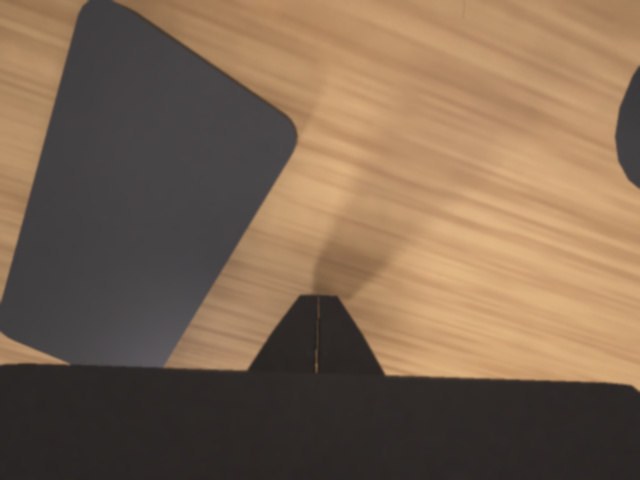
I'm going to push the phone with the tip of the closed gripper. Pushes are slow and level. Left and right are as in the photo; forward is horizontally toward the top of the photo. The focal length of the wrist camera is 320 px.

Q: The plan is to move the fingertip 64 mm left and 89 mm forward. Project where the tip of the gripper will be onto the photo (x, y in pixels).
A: (105, 66)

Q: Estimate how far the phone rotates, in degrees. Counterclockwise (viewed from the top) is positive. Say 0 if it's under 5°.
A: 42

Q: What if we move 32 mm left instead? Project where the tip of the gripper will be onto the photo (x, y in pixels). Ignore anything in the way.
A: (242, 307)

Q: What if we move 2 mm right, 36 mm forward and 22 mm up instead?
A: (323, 259)
